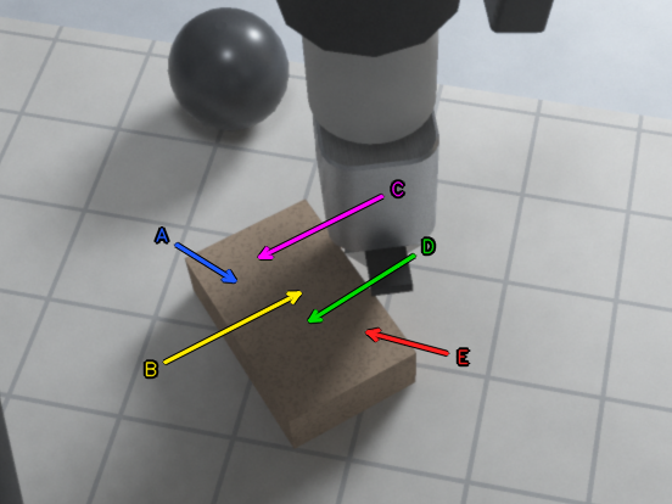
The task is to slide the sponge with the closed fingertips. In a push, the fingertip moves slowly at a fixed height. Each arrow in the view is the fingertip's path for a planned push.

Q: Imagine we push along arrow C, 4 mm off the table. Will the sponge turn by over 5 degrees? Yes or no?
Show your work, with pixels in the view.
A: The push goes from (381, 196) to (260, 257).
In the view, it goes mostly left.
The center of mass is at (300, 320). Projected to the push's height, it's at (301, 330).
The push's line passes above the center of mass.
Pushing left, above the center of mass, turns it counterclockwise.
Answer: Yes
